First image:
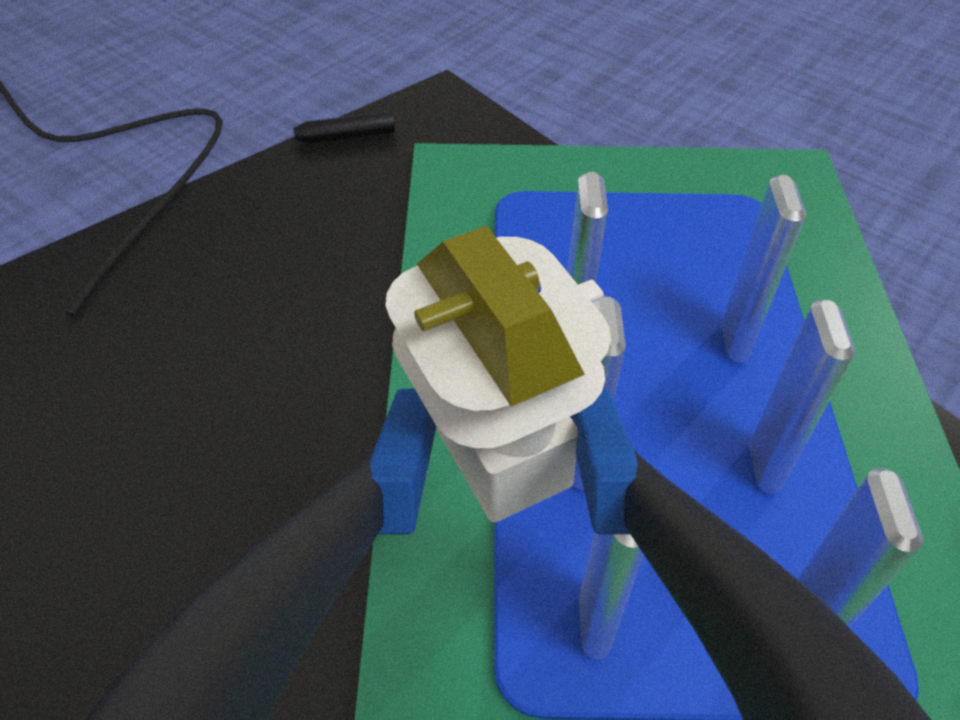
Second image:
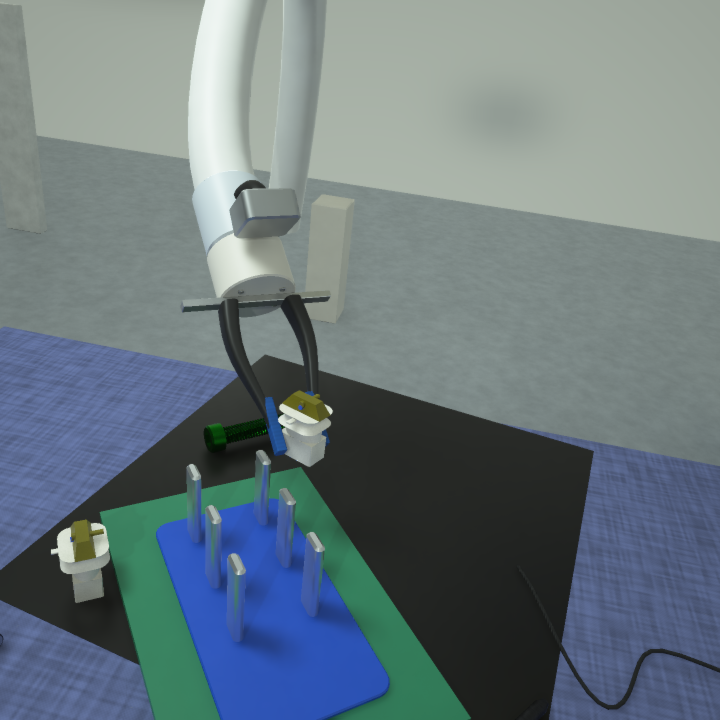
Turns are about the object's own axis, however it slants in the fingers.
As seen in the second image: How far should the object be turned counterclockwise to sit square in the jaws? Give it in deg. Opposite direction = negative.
-28
